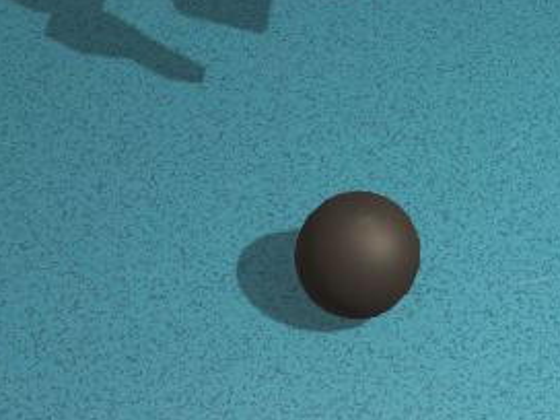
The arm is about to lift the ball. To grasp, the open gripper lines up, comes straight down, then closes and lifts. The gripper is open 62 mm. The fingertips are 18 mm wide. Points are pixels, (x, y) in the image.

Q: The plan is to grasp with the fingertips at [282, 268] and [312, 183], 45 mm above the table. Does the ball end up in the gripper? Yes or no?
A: No
